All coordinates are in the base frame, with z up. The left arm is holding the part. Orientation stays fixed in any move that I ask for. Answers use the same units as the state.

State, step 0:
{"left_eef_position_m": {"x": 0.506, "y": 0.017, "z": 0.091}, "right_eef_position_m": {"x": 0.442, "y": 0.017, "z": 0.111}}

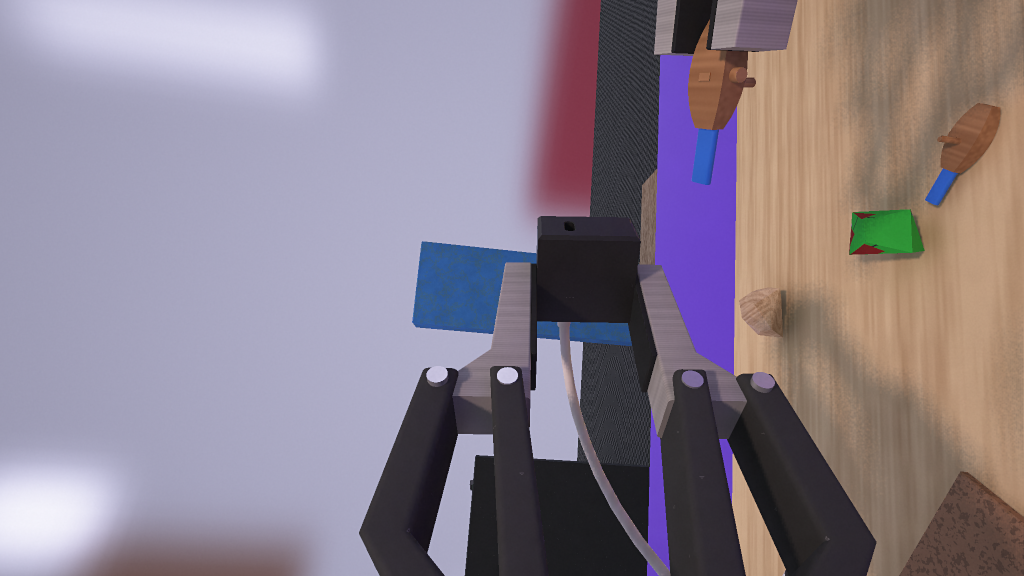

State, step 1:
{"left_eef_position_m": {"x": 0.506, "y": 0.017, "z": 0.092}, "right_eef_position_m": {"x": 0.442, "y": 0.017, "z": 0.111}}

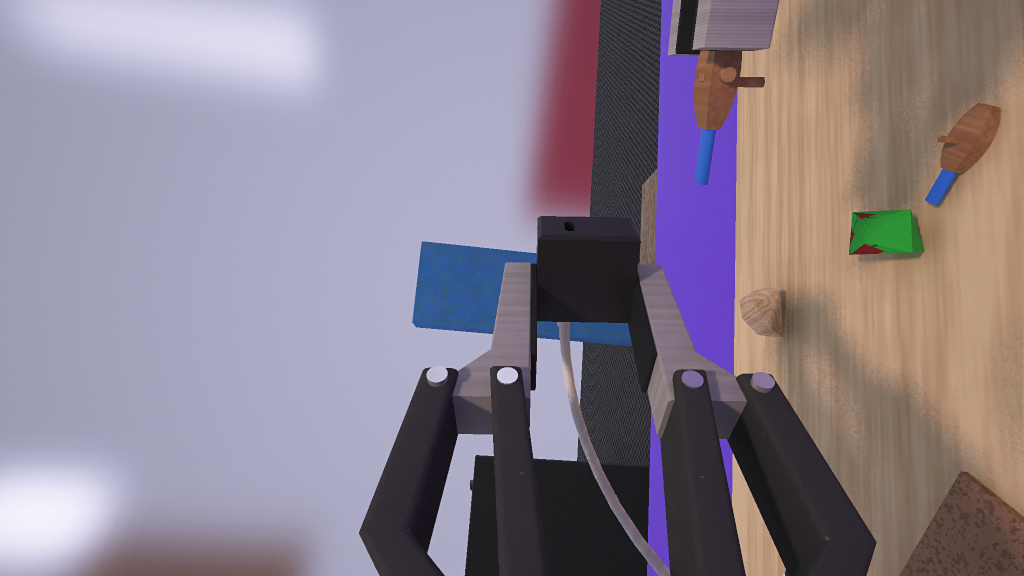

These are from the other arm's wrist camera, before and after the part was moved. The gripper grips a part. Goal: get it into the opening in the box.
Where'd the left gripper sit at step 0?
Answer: {"x": 0.506, "y": 0.017, "z": 0.091}

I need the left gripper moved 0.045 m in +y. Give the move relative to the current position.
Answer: {"x": 0.000, "y": 0.045, "z": 0.000}
